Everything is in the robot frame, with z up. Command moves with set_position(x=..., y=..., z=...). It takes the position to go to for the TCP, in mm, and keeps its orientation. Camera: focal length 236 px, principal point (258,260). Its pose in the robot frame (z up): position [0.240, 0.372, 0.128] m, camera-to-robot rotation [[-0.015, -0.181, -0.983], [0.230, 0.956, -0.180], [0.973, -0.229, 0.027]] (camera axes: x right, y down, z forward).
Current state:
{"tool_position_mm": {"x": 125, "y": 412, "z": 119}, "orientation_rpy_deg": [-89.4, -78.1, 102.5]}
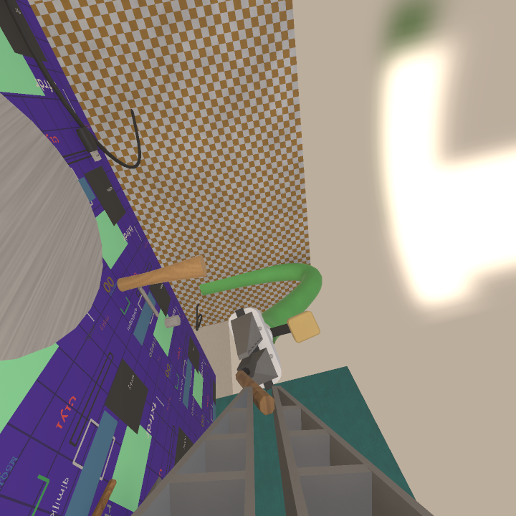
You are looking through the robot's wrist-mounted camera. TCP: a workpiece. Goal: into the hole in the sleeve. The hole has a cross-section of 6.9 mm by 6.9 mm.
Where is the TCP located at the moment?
{"x": 125, "y": 412, "z": 119}
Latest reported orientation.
[-89.4, -78.1, 102.5]
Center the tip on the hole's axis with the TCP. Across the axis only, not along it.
set_position(x=125, y=415, z=119)
